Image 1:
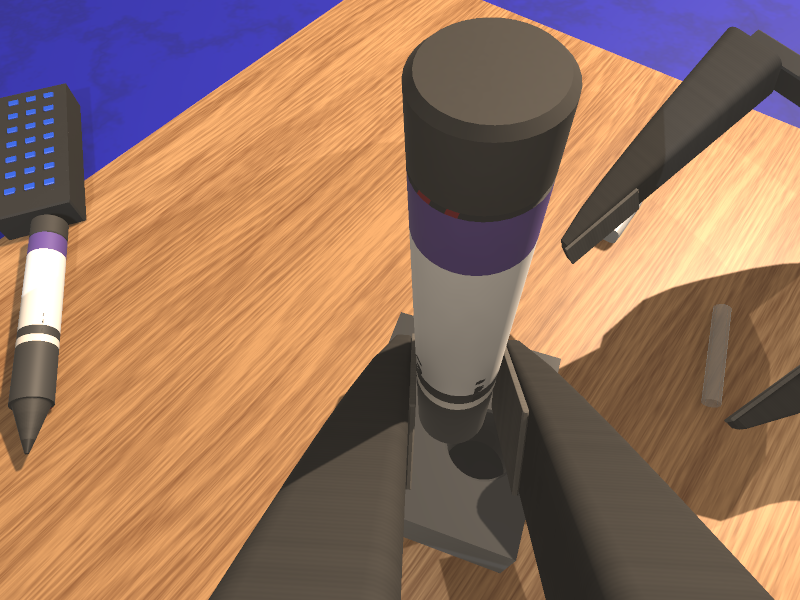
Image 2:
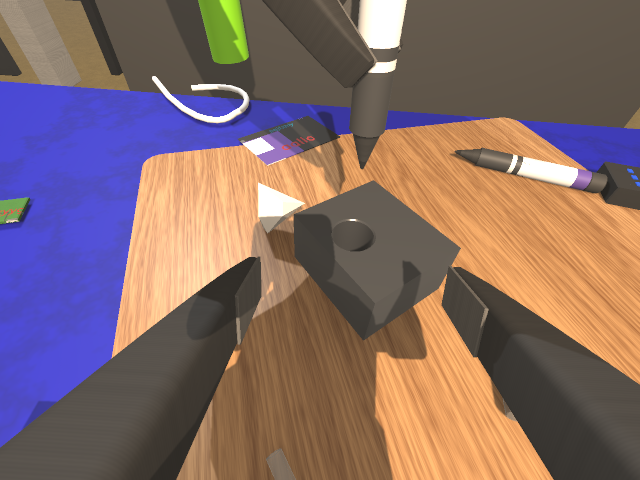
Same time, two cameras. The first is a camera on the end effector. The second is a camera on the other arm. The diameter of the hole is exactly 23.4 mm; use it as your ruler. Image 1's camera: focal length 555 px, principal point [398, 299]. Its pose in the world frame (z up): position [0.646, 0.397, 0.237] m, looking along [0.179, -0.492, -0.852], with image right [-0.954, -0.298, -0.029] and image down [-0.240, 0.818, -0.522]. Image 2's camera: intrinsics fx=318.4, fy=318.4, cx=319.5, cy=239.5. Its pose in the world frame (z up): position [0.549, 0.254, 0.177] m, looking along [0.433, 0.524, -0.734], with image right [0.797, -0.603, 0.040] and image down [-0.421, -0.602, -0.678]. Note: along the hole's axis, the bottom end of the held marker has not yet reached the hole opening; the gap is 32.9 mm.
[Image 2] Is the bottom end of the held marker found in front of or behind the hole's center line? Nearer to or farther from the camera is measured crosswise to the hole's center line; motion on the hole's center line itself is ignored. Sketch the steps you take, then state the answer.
Image 2: leading end at [361, 168], hole at [353, 234]
Image 1: leading end at [448, 434], hole at [482, 443]
Let g be the gap along the axis, d the offset away from image 2's camera, and s the offset to the right in image 2
s ≈ -1.0 mm
In image 2 it looks 33.6 mm out along the axis: 0.7 g + 0.71 d = 33.6
In image 1 it looks -0.8 mm out along the axis: 0.31 g - 0.7 d + 0.65 s = -0.8
Solving: g = 33.0 mm, d = 14.8 mm
Final answer: Behind

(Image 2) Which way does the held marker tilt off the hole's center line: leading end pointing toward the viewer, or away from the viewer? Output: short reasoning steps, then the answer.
Leading end at [361, 168]
50 mm back along its center line: [375, 58]
If it were straight, that would be at [379, 60]
The difference has a component of 1.5 px away from the viewer
At about 0.87 px/mm, that's 1.5 / 0.87 = 1.7 mm
Its upper end leans asin(1.7 / 50) = 2° that way, so its leading end points toward the viewer
Final answer: Toward
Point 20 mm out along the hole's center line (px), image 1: [488, 423]
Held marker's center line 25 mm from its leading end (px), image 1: [452, 405]
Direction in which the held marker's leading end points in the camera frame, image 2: [-0.02, 0.71, 0.71]
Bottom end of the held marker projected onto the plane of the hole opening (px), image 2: [354, 216]
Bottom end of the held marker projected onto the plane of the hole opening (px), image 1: [444, 465]

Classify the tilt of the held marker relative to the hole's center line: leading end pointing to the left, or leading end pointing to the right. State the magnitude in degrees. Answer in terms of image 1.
0°

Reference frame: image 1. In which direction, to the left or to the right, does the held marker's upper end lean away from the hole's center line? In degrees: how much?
0°
